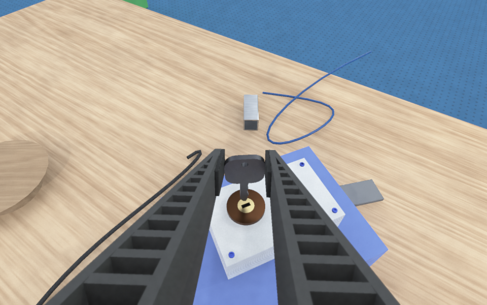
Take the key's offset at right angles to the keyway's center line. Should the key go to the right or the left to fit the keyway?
It should go to the right.

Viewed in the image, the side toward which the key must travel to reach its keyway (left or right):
Right

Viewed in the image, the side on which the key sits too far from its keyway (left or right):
Left
